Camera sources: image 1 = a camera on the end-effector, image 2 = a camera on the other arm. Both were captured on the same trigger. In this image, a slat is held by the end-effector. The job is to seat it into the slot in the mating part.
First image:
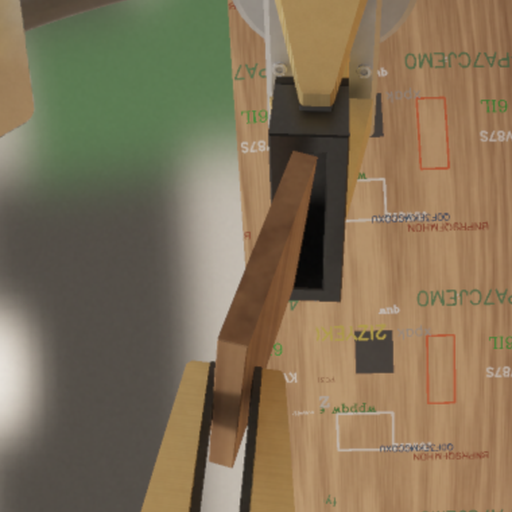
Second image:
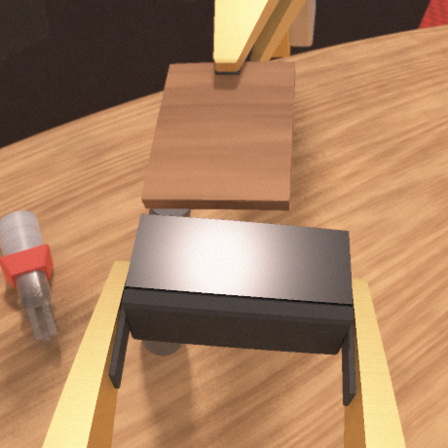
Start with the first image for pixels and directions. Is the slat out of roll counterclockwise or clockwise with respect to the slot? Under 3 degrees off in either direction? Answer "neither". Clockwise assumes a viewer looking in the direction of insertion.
clockwise
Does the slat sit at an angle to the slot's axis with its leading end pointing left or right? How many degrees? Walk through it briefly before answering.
Leading end at (293, 224)
30 mm back along its center line: (252, 337)
If it were straight, that would be at (284, 339)
The difference has a component of 32.1 px left
At about 5.89 px/mm, that's 32.1 / 5.89 = 5.4 mm
Its tail end leans asin(5.4 / 30) = 10° that way, so its leading end points right
So: right, 10 degrees
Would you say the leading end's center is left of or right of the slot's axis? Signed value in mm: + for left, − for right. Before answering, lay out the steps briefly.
Leading end at (293, 224), slot at (308, 226)
Gap along the axis ≈ 8.1 mm
Pushed straight in, it lands at (295, 198)
Its miss has a component of 14.8 px left
Scale that way ≈ 4.83 px/mm
Offset = 14.8 / 4.83 = 3.1 mm
So: 3.1
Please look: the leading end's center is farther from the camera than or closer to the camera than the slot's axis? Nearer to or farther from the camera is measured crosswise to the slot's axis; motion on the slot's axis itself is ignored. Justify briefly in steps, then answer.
The first image: leading end at (293, 224), slot at (308, 226)
The second image: leading end at (214, 205), slot at (243, 241)
Let g be the gap along the axis, d the offset away from the first image's camera, and s the offset to the right in the first image
s ≈ -3.1 mm
In the first image it looks -0.4 mm out along the axis: 0.65 g + 0.76 d + 0.01 s = -0.4
In the second image it looks -7.6 mm across the axis (right is positive): 1.0 d + 0.05 s = -7.6
Solving: g = 8.1 mm, d = -7.4 mm
So: closer
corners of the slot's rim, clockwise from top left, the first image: (291, 153), (326, 154), (322, 289), (292, 288)
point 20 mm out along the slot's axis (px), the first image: (304, 294)
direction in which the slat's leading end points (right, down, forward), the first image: [0.26, -0.78, 0.58]
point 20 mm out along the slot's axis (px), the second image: (248, 179)
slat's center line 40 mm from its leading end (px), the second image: (230, 82)
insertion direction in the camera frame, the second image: [-0.04, 0.84, -0.54]
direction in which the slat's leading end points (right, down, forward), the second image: [-0.06, 0.93, -0.37]
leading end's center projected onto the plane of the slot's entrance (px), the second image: (210, 231)
